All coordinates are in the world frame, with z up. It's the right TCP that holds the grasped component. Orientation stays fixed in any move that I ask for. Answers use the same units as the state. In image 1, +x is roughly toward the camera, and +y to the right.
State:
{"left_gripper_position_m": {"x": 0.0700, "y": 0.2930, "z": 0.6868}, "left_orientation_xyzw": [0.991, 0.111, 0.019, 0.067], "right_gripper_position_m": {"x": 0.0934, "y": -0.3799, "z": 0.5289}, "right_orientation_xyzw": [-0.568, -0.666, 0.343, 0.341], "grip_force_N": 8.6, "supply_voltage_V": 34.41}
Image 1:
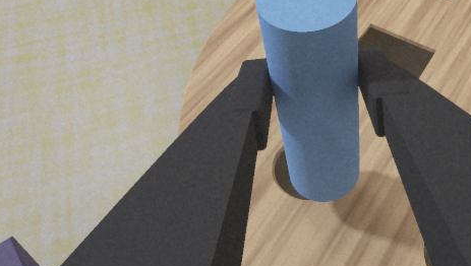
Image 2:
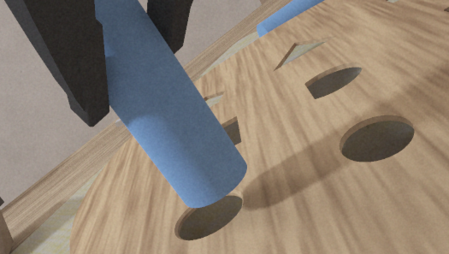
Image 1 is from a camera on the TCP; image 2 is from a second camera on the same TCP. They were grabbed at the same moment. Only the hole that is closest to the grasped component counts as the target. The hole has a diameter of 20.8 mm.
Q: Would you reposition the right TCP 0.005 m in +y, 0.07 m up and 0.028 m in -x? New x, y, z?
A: {"x": 0.0654, "y": -0.3749, "z": 0.5989}
